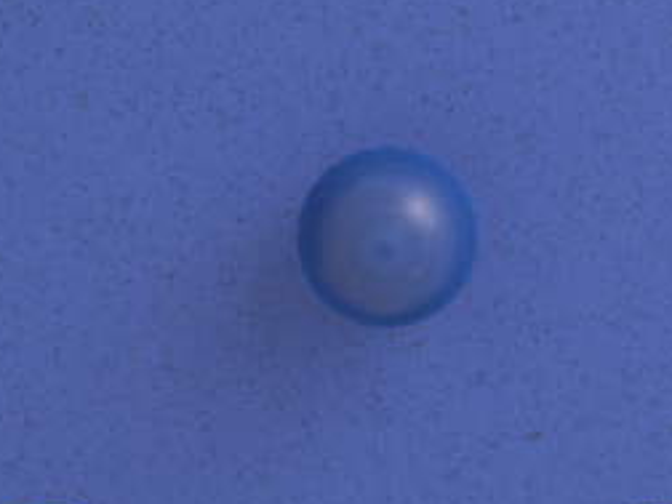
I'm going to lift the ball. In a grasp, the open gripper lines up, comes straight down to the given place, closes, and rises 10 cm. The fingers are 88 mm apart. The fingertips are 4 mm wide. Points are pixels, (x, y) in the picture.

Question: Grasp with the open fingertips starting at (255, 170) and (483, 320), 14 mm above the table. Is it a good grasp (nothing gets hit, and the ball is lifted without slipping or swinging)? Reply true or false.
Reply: true
